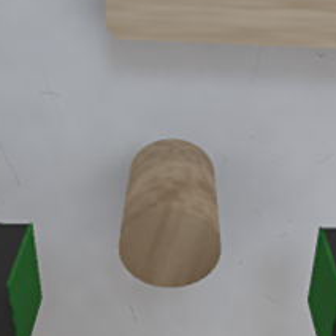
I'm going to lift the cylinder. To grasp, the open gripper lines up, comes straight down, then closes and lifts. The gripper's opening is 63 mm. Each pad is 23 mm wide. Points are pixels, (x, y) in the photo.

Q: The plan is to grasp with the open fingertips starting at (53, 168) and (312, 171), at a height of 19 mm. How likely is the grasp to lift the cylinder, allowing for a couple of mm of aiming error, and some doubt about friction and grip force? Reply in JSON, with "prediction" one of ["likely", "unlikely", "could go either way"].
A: {"prediction": "could go either way"}
